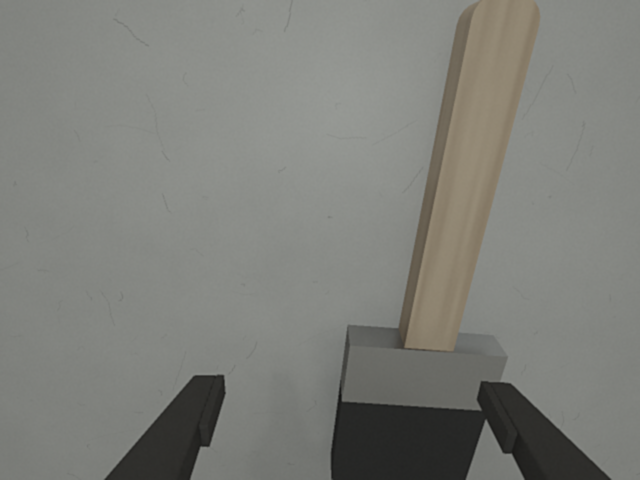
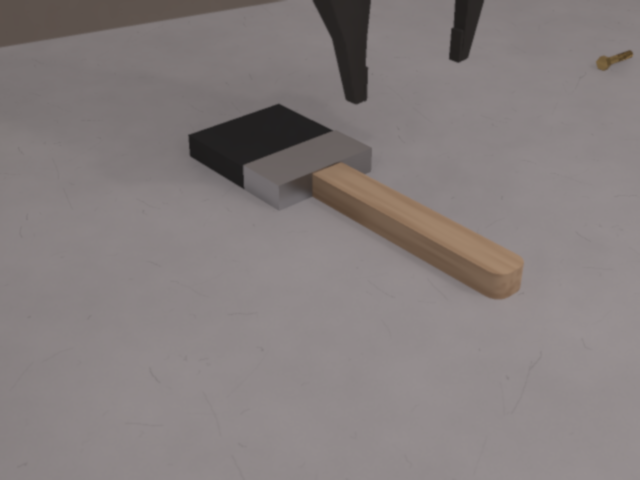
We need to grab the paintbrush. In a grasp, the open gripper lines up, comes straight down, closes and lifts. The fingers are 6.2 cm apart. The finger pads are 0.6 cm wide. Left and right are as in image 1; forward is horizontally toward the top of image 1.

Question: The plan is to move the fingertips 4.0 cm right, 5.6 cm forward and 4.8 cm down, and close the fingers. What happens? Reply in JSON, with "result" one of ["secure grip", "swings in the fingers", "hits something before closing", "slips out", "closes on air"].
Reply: {"result": "secure grip"}

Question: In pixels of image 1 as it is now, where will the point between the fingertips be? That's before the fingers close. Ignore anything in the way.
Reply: (477, 128)

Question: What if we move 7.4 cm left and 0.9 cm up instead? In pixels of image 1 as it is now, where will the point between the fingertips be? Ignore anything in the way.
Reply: (21, 417)

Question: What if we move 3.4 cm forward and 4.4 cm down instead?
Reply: (344, 202)

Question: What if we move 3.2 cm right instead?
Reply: (483, 386)

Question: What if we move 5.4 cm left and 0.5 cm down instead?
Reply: (140, 371)

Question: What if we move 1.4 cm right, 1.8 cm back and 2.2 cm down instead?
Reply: (391, 379)

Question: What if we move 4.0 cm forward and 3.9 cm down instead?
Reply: (346, 188)
